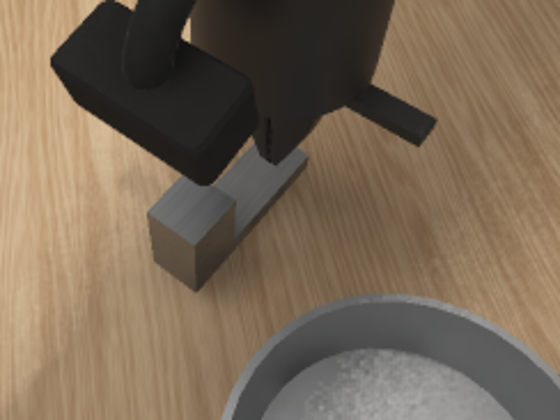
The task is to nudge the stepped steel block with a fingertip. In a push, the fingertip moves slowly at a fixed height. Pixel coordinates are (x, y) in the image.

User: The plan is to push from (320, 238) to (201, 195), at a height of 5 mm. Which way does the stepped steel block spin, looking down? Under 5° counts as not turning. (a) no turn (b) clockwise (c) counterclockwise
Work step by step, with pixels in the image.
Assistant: In the image, it goes mostly left.
The center of mass is at (214, 215). Projected to the push's height, it's at (214, 228).
The push's line passes above the center of mass.
Pushing left, above the center of mass, turns it counterclockwise.
Answer: c
